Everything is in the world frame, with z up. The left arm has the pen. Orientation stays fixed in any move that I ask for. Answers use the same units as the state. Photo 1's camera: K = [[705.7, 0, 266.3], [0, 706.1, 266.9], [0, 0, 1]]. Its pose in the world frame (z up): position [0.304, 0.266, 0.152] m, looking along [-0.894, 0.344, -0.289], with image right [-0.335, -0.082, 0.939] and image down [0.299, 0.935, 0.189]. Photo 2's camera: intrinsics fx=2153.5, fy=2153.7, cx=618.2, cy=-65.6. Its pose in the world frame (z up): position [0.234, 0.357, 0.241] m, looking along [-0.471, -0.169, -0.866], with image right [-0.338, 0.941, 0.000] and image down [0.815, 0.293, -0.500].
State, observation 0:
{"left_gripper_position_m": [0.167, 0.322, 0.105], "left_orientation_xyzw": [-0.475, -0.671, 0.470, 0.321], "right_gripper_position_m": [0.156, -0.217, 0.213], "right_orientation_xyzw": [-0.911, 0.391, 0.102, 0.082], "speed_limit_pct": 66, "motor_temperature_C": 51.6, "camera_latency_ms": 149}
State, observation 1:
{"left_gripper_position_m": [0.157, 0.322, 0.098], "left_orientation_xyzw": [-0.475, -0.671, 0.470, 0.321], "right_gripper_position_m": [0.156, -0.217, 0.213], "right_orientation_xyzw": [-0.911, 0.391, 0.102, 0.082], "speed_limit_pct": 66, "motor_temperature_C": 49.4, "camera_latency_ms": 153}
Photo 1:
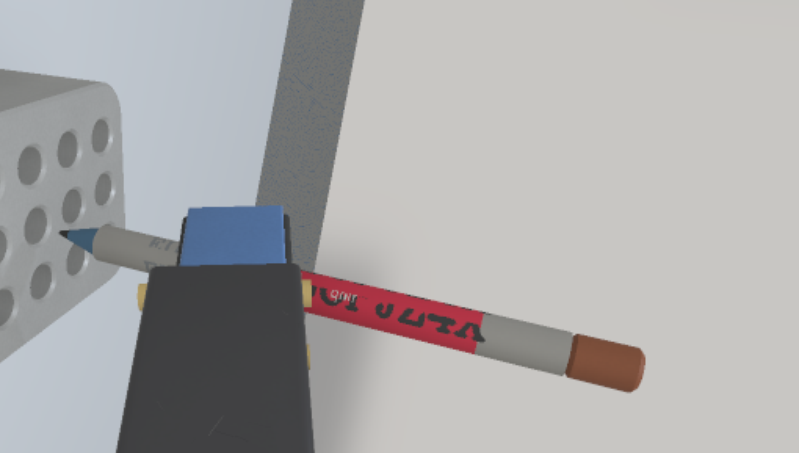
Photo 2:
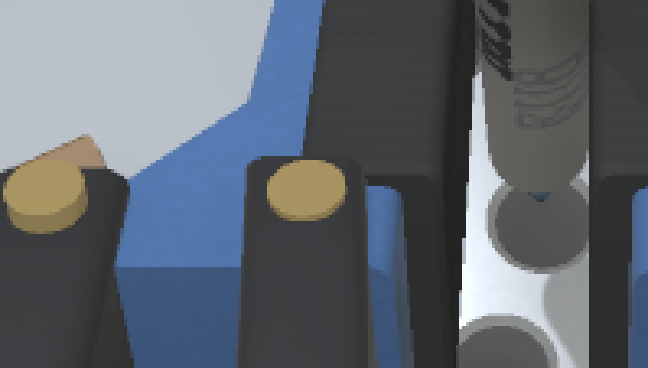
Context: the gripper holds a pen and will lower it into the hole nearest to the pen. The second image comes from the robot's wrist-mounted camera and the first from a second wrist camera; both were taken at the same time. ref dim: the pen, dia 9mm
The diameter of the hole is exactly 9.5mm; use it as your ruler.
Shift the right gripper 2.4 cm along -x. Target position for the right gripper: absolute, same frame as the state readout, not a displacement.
[0.132, -0.217, 0.213]

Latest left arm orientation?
[-0.475, -0.671, 0.470, 0.321]

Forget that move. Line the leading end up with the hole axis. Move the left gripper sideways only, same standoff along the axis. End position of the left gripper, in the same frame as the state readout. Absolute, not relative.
[0.156, 0.322, 0.098]
